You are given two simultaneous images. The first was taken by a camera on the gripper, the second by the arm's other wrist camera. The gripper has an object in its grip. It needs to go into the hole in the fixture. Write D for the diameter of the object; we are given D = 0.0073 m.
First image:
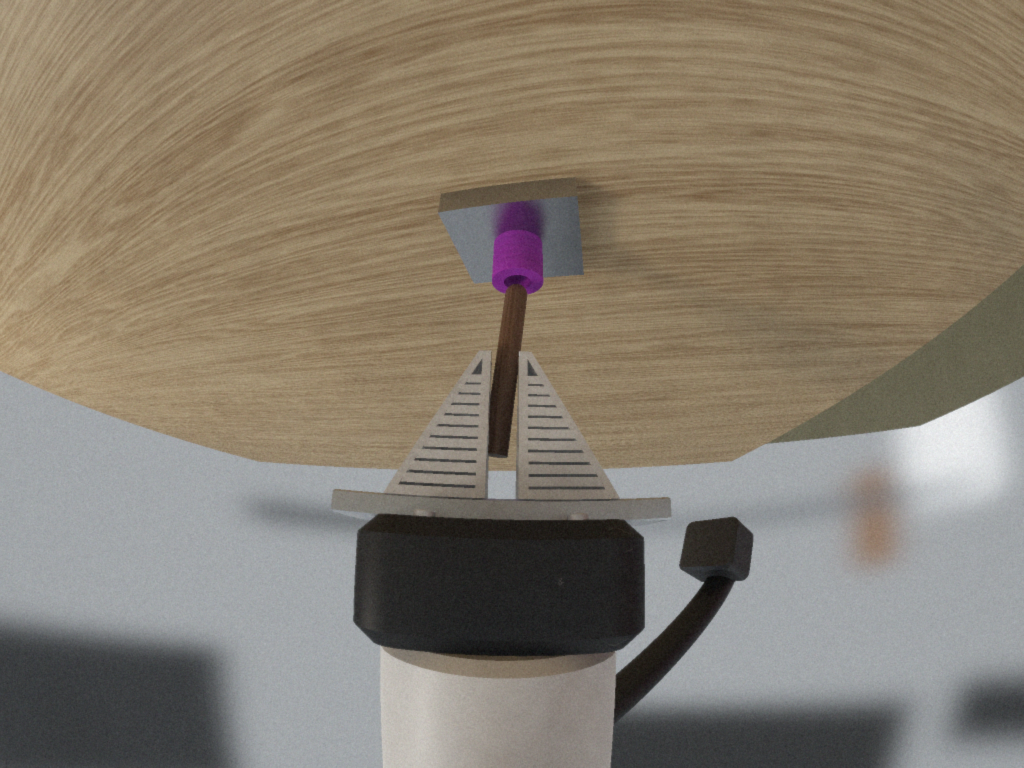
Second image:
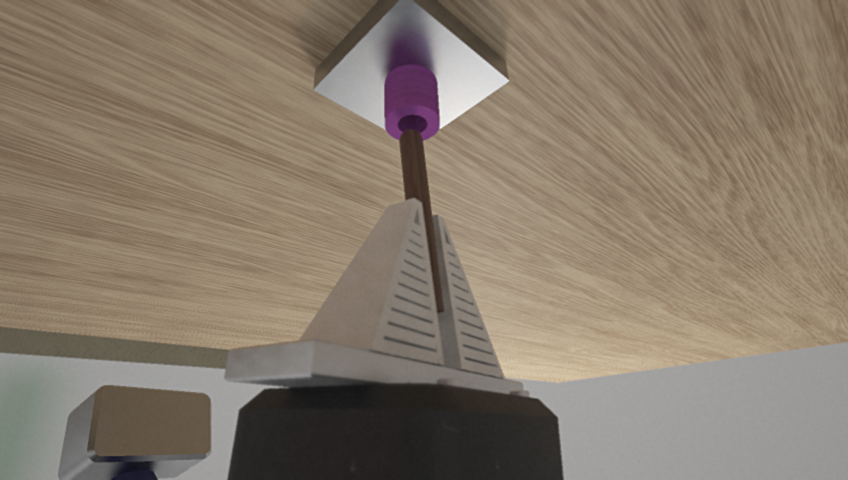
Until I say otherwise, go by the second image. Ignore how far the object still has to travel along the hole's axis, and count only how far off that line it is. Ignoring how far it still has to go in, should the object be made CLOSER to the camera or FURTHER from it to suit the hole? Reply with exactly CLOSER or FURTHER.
CLOSER

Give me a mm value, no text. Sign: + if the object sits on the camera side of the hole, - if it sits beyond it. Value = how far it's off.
-0.6

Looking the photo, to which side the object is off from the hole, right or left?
Left

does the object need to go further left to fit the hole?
no

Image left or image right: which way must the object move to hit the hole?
Image right

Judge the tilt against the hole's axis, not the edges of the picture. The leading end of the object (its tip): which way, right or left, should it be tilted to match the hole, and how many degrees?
Right, 4°

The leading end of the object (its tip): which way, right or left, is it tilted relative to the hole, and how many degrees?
Left, 4°

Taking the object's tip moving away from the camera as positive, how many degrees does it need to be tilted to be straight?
4°

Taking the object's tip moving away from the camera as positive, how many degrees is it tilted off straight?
-4°

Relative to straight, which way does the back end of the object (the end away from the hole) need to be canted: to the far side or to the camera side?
Camera side
